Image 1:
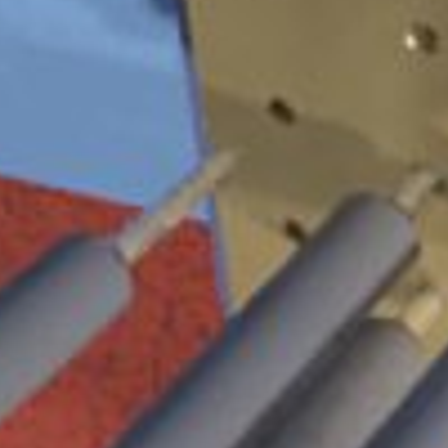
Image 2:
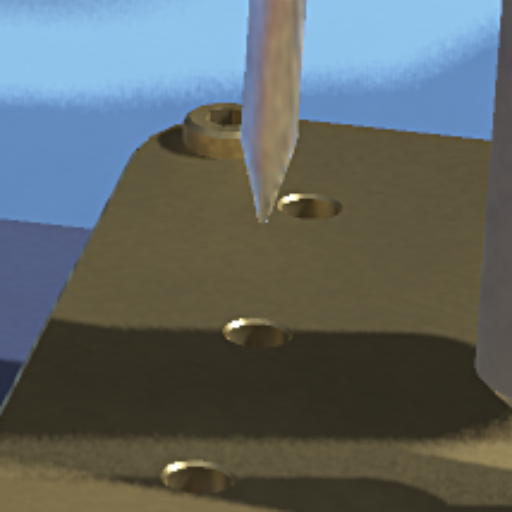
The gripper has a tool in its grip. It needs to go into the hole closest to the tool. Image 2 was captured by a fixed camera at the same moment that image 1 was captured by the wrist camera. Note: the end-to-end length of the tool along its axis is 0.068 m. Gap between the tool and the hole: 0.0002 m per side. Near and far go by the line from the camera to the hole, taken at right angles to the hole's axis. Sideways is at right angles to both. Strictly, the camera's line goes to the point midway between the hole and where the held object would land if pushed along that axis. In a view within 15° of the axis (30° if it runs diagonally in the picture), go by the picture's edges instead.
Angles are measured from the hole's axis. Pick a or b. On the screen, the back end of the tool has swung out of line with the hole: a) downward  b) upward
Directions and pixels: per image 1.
b

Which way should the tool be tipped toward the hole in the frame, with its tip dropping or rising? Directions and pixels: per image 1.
rising

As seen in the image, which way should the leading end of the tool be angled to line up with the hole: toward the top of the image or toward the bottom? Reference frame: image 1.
top

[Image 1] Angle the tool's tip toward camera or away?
toward
